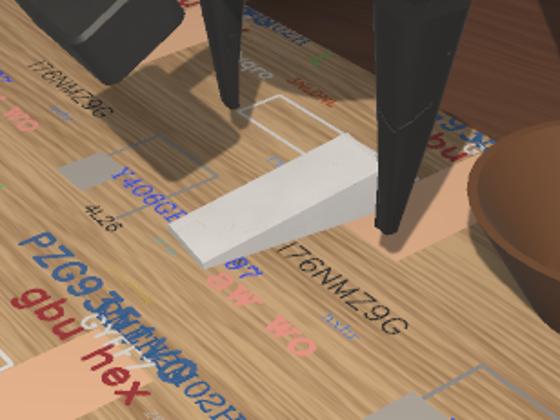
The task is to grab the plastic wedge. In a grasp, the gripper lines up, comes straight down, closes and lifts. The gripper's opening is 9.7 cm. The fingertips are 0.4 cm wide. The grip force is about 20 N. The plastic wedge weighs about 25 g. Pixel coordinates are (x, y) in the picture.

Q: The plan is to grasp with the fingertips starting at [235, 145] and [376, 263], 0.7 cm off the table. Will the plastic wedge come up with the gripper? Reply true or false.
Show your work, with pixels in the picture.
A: Way in: clear.
The fingers overlap it by 0.7 cm from their tips.
Width at the pads: 2.8 cm
Once gripped, the pads press on it head-on.
Weight: about 25 g
Center of mass: [300, 198], 0.1 cm horizontally from the middle of where it's gripped
The pads can hold that.
Answer: true
